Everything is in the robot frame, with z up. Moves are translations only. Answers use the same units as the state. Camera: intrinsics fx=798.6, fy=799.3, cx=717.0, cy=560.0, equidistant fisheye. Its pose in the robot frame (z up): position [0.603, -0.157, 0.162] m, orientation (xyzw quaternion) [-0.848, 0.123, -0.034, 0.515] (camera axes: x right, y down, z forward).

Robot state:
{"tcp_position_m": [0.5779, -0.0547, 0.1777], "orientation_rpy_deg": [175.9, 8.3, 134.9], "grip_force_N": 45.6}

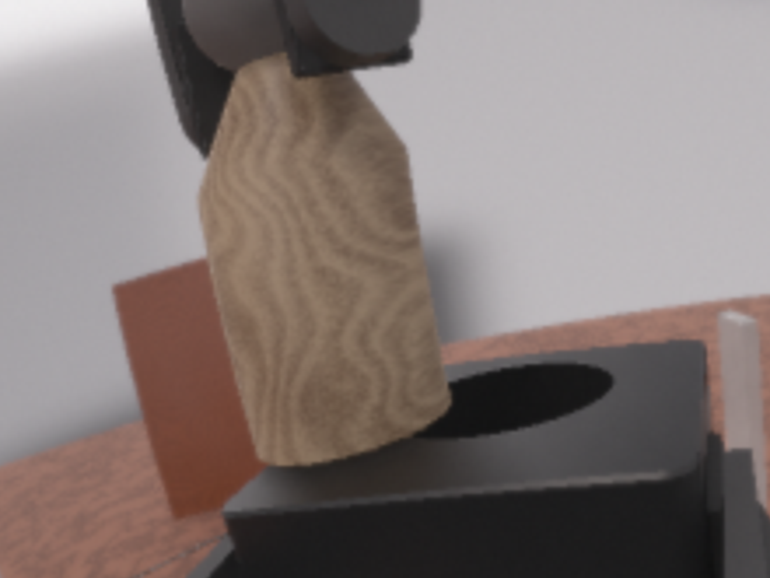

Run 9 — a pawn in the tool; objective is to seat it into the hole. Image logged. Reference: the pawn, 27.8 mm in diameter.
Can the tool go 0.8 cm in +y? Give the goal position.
[0.5779, -0.0467, 0.1777]

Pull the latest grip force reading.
45.6 N
